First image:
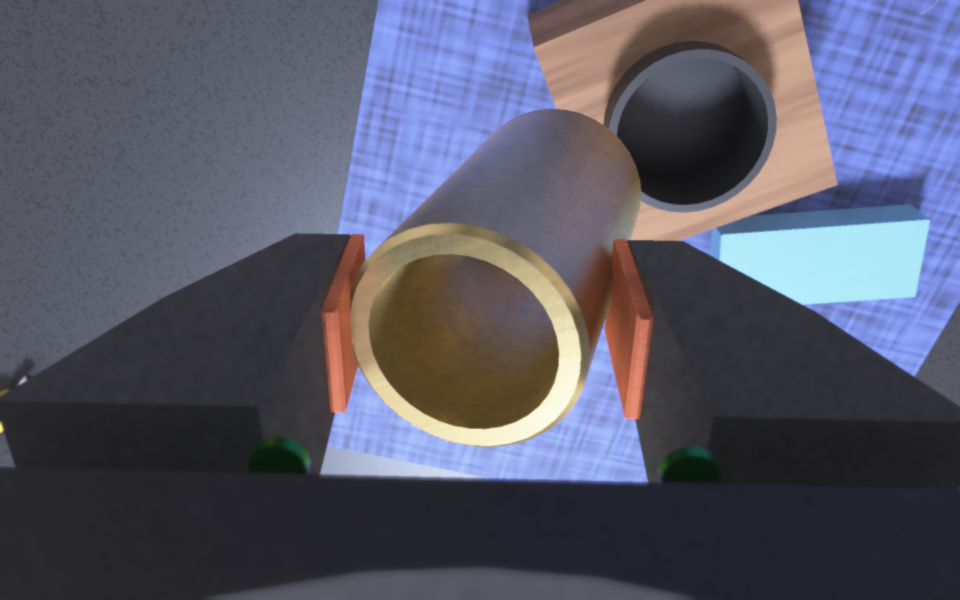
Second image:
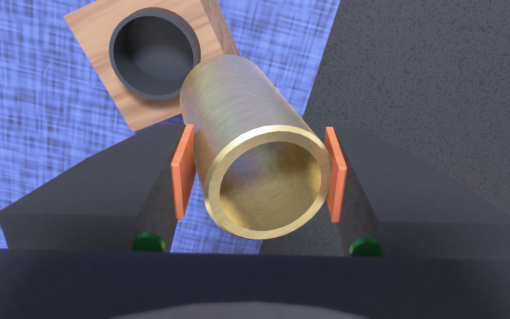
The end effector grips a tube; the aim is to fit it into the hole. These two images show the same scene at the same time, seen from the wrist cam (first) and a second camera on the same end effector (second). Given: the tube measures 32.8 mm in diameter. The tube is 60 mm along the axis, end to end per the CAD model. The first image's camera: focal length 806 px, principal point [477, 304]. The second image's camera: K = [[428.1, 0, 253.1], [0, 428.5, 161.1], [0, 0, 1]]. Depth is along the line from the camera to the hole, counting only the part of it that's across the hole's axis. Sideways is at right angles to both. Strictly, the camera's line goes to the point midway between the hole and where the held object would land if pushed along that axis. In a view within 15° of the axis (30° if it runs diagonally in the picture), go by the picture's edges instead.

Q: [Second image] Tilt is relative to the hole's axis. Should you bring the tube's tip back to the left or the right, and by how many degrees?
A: The right, 14°

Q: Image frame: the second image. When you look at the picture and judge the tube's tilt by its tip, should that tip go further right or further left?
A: The tip should go further right.

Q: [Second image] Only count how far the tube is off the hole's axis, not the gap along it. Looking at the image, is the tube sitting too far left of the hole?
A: No

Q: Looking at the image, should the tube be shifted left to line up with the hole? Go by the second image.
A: Yes
